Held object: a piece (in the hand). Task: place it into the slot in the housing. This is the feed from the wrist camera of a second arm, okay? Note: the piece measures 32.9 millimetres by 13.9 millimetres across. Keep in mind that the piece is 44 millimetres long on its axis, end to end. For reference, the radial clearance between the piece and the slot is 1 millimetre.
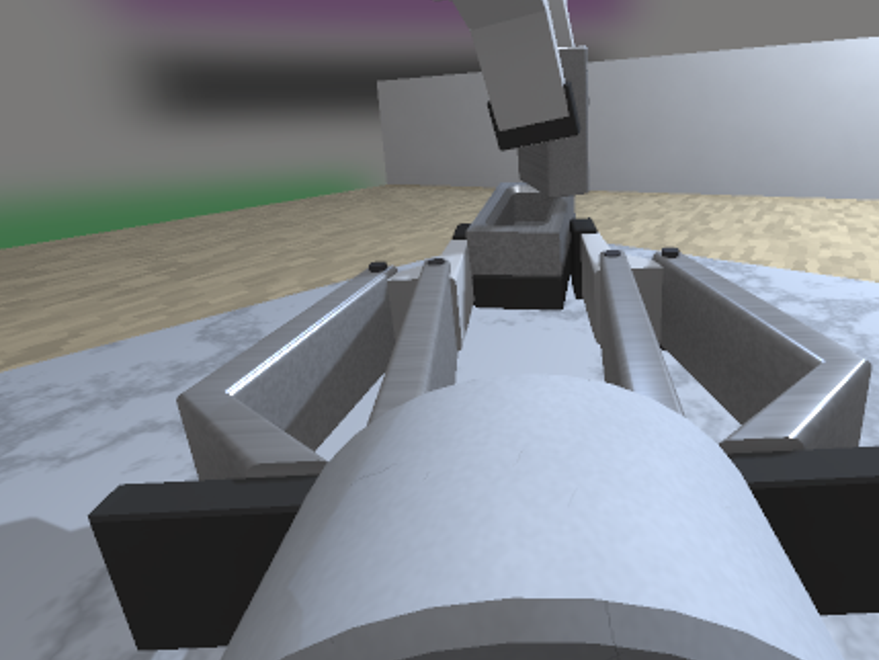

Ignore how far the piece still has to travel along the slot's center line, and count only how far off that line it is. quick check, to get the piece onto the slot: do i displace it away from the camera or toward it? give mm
toward the camera, 8 mm

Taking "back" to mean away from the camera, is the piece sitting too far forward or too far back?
too far back

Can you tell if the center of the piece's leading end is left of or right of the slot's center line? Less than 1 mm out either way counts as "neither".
Right

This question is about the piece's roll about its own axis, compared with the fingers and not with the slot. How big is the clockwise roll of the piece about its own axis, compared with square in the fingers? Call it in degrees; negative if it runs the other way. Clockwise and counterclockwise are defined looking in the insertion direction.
-28

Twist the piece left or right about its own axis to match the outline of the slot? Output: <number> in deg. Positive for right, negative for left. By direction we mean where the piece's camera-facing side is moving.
-28

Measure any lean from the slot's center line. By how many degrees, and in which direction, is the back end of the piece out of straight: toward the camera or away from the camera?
5°, away from the camera

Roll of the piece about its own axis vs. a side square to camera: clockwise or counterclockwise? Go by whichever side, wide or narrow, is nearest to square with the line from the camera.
Counterclockwise

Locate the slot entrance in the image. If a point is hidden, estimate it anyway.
(525, 204)

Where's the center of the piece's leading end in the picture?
(551, 185)

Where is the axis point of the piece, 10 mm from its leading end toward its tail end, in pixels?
(550, 156)

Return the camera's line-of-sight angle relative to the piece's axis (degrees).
77

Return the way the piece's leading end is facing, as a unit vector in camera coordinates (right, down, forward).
[0.05, 0.94, 0.33]

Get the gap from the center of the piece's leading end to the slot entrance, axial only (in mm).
3

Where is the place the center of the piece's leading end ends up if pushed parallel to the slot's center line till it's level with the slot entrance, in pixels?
(552, 193)
